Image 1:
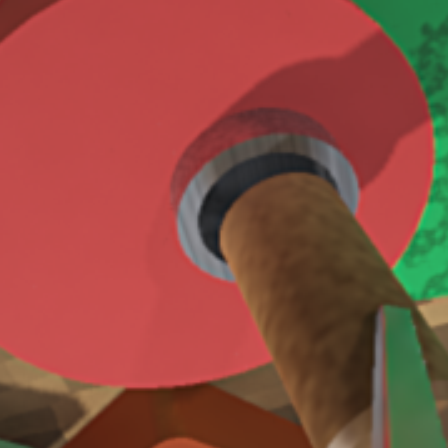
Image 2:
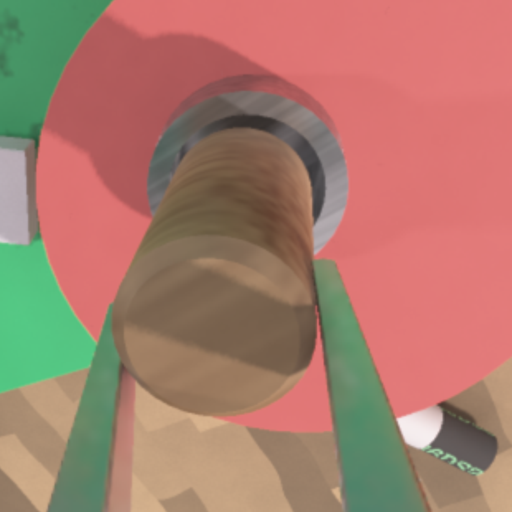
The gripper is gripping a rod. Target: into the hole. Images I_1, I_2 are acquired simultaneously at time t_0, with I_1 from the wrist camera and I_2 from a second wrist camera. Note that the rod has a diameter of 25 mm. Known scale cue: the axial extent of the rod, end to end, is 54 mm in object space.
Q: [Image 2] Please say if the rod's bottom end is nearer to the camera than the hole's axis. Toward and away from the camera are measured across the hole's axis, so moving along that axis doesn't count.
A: yes
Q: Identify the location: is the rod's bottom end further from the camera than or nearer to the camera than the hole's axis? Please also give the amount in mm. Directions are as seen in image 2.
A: nearer, 1 mm
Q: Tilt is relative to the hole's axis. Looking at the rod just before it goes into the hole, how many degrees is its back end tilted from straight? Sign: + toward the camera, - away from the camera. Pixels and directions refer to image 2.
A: +5°
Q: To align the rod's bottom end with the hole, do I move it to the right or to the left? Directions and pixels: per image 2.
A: right
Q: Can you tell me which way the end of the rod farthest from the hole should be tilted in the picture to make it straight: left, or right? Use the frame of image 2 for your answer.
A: Right
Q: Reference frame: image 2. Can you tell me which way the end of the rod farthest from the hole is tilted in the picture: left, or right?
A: Left
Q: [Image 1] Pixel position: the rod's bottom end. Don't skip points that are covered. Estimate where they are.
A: (278, 220)
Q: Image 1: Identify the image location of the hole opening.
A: (270, 214)
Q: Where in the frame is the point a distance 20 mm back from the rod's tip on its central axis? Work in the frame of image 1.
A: (318, 288)
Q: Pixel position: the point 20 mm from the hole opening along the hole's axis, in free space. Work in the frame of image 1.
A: (298, 281)
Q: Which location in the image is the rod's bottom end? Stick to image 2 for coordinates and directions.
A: (241, 194)
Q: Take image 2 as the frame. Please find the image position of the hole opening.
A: (245, 192)
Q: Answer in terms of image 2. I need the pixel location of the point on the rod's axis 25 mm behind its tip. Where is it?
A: (230, 246)
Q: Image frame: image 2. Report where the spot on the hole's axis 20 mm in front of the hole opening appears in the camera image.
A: (241, 240)
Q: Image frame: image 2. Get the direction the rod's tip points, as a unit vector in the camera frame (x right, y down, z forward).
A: [0.15, -0.48, 0.87]
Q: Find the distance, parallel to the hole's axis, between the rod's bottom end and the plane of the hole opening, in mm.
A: 3 mm
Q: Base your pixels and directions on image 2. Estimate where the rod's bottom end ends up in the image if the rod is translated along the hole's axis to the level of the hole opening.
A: (242, 188)
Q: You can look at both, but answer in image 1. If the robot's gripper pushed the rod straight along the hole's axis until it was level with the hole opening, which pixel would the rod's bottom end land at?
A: (275, 212)
